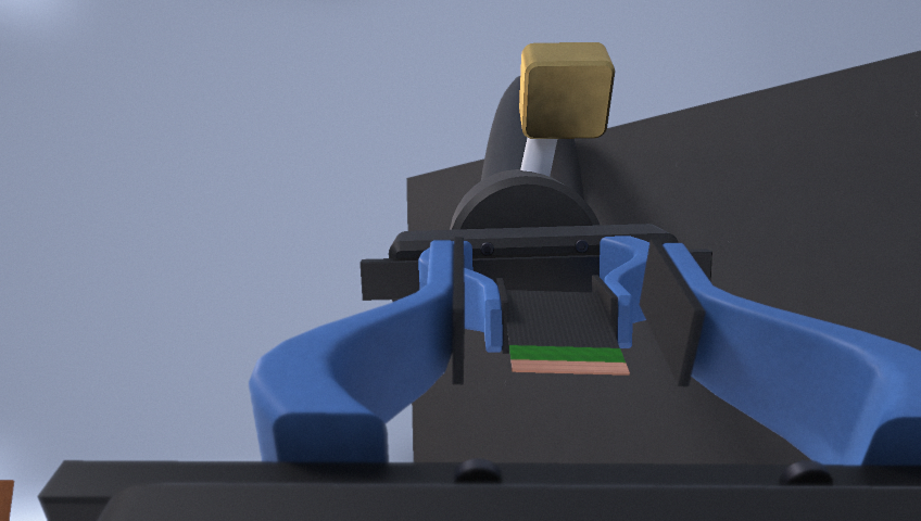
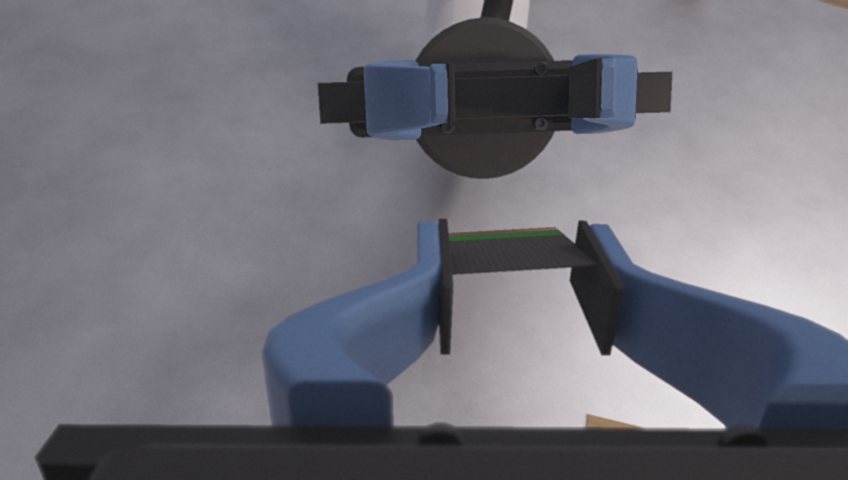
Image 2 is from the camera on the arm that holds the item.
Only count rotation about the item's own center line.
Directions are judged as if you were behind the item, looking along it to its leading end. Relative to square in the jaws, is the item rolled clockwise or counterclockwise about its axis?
counterclockwise
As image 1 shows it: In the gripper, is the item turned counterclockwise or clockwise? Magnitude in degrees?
clockwise, 4°
